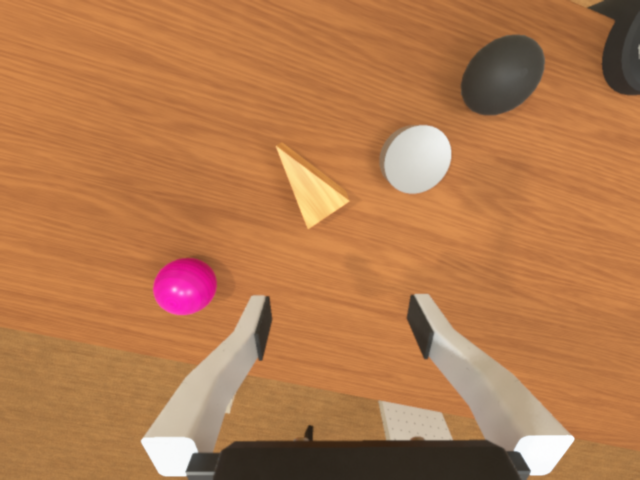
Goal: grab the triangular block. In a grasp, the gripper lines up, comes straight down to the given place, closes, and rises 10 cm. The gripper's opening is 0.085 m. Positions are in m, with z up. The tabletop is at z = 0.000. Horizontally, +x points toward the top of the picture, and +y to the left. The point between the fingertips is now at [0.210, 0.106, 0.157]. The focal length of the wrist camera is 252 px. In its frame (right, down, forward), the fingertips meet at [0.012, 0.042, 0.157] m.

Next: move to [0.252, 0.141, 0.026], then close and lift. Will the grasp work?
No.

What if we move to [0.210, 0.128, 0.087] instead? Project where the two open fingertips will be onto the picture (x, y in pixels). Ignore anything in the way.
[260, 254] and [357, 252]

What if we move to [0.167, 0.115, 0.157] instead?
[263, 356] and [386, 355]

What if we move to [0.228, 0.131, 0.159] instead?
[225, 285] and [371, 284]

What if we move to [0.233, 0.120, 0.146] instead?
[248, 267] and [386, 265]

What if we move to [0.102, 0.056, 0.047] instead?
[336, 317] and [408, 316]

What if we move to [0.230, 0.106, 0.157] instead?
[268, 280] and [413, 278]

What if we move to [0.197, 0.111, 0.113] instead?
[276, 283] and [383, 282]

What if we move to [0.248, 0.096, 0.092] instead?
[295, 215] and [403, 213]
